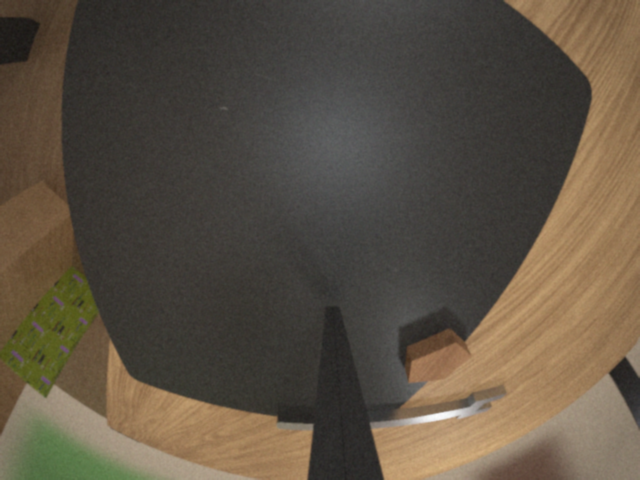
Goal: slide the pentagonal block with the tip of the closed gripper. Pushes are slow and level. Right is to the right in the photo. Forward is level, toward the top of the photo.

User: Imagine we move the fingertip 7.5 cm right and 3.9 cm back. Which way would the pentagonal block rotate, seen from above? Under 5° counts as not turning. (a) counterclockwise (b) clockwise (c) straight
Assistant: b
